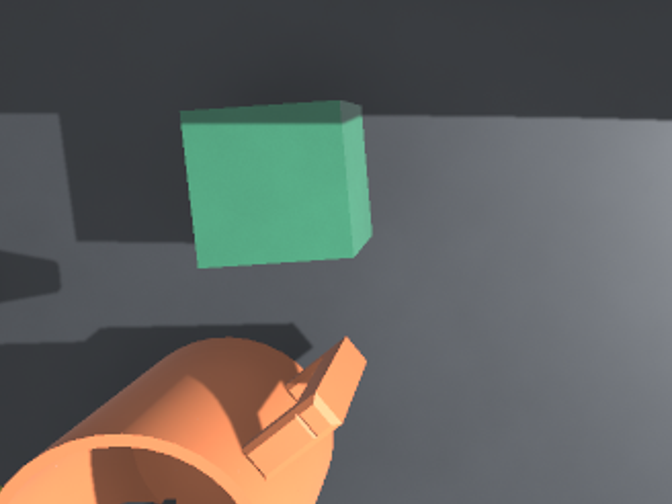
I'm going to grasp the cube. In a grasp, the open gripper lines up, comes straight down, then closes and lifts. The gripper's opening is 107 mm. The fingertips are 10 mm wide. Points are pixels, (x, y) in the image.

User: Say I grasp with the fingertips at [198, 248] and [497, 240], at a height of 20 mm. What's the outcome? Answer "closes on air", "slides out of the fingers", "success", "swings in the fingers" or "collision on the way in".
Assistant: slides out of the fingers
